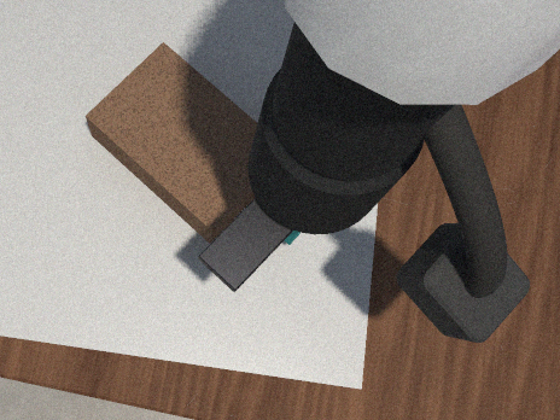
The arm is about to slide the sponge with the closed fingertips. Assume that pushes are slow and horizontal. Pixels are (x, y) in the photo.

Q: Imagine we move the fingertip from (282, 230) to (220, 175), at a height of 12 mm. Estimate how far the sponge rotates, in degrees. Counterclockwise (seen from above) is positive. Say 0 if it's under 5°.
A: 0
